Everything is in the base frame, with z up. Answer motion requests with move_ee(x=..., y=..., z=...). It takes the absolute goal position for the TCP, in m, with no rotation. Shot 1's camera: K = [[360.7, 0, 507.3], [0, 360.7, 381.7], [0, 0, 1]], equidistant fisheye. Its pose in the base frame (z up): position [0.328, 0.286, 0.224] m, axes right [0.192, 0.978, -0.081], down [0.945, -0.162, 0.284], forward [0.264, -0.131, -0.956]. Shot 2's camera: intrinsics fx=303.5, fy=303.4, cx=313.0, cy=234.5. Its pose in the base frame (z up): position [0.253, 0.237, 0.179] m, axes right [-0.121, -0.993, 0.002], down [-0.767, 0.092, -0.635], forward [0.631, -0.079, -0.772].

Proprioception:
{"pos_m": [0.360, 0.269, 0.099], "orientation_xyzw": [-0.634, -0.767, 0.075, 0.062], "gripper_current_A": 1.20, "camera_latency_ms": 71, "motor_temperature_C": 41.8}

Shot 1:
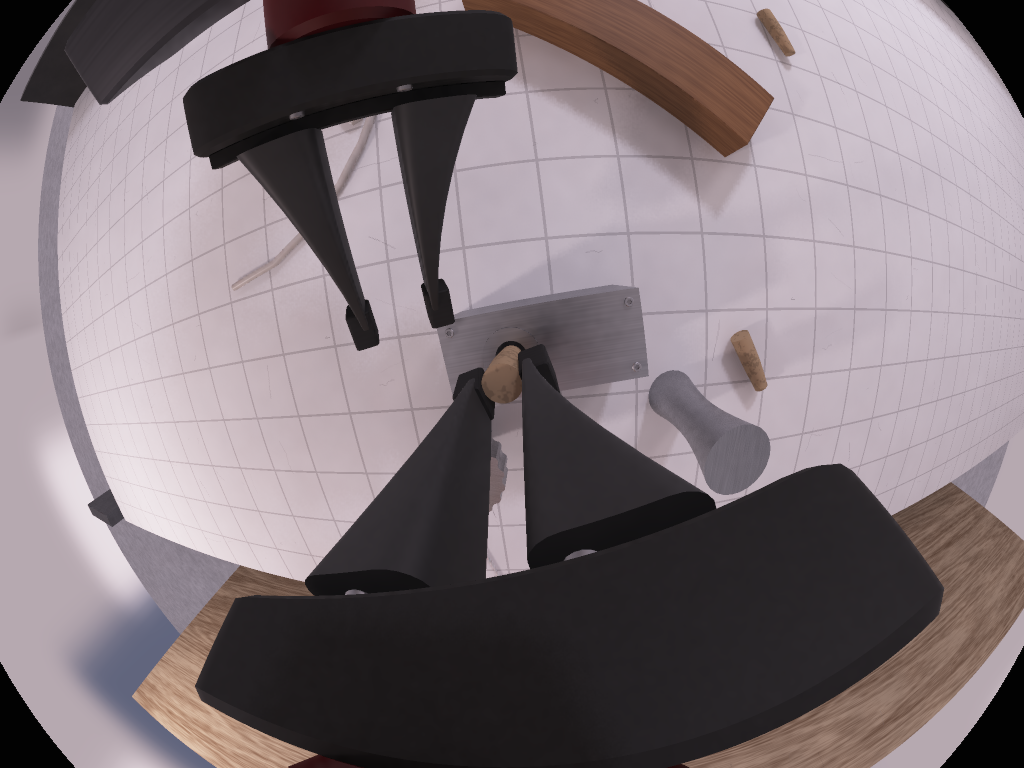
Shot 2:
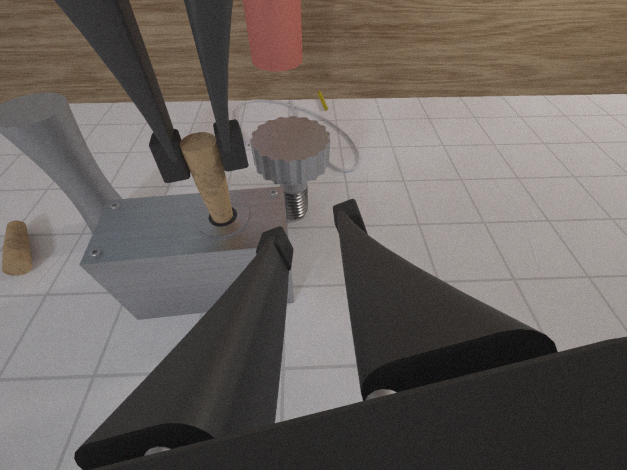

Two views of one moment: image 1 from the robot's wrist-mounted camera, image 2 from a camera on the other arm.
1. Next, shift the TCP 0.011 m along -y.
move_ee(x=0.360, y=0.258, z=0.099)
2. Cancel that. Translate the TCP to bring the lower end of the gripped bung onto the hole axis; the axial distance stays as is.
move_ee(x=0.360, y=0.269, z=0.099)
